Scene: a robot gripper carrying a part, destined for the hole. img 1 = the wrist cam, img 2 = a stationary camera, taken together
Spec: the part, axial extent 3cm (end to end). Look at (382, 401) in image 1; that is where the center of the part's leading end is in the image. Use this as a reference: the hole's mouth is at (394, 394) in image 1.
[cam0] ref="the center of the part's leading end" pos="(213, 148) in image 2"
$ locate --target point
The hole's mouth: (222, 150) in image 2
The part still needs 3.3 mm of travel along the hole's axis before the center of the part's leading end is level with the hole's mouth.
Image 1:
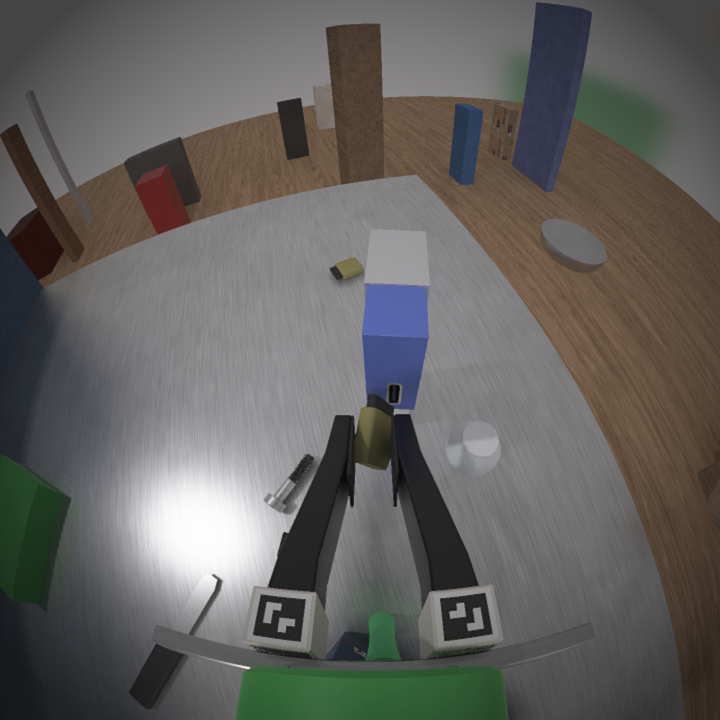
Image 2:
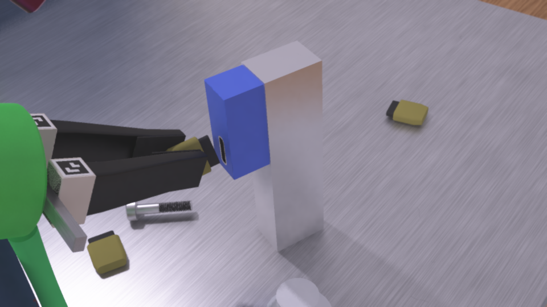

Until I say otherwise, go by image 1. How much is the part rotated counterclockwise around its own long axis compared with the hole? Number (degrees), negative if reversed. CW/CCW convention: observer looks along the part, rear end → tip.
29.6
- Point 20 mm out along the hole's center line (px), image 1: (391, 435)

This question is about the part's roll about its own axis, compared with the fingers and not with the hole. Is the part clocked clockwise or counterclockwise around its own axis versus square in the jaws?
Counterclockwise

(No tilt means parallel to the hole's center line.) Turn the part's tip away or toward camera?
away

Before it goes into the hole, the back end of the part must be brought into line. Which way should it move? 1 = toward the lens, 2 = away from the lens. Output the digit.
1
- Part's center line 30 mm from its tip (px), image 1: (370, 466)
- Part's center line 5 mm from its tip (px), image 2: (206, 152)
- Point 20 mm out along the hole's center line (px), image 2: (192, 163)
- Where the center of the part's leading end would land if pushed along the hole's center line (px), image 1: (382, 394)

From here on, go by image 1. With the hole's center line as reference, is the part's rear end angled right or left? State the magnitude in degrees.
Left, 5.6°

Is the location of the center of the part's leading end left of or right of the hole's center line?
Left

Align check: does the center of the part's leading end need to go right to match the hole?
Yes
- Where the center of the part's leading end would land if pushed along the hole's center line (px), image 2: (218, 146)
